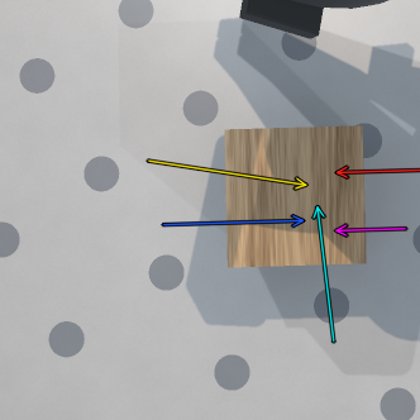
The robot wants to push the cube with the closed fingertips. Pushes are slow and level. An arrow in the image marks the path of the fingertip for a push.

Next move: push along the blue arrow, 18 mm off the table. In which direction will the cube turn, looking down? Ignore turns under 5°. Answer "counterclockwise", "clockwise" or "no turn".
counterclockwise
